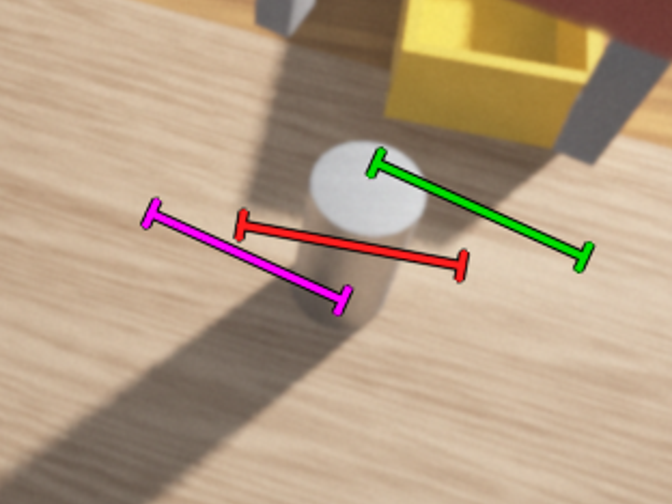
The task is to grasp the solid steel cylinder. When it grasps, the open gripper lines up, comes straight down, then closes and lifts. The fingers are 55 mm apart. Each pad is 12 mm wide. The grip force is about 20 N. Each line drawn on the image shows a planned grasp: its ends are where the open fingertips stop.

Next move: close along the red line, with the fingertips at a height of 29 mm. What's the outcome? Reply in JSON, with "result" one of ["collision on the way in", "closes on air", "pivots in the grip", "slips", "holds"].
{"result": "holds"}
